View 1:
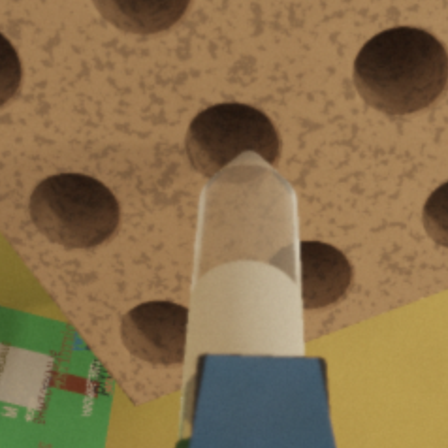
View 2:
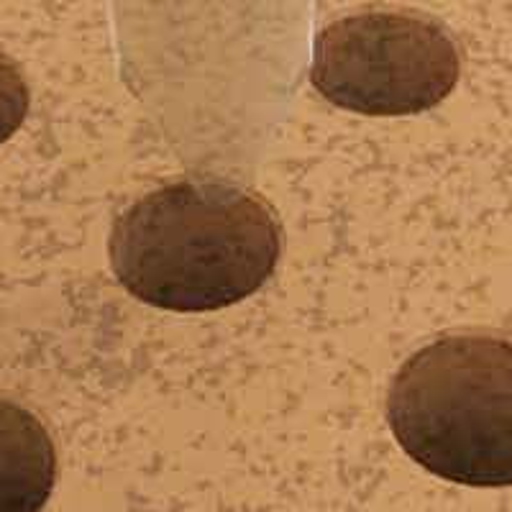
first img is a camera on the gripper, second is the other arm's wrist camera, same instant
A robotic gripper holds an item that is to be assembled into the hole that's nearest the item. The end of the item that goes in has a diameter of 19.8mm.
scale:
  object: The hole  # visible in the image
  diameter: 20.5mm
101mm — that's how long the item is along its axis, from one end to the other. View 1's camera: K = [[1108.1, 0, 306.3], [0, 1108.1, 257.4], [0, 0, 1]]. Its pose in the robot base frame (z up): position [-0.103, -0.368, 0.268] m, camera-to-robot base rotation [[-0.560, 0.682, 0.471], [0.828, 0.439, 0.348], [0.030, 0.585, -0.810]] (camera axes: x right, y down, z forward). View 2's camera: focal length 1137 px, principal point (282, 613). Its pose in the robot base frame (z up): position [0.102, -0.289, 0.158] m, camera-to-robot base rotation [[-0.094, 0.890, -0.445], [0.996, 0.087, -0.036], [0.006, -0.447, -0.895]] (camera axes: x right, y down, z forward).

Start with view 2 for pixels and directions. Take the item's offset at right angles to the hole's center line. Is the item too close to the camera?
No.
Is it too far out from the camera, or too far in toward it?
Too far out from the camera, 1.4 mm.
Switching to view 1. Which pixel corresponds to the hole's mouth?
(231, 146)
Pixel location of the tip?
(249, 160)
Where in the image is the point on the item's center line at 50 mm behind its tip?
(245, 305)
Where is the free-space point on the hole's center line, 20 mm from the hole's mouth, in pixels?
(229, 195)
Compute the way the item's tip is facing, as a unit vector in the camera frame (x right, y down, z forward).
[-0.03, -0.59, 0.81]
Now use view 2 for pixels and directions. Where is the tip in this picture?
(221, 190)
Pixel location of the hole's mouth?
(193, 240)
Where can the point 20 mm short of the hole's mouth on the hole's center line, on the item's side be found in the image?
(180, 96)
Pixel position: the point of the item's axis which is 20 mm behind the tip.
(212, 32)
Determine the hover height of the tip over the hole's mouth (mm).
6.0 mm
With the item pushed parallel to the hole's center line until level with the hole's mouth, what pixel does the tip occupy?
(223, 230)
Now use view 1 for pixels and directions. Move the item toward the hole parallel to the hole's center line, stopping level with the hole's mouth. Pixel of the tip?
(249, 146)
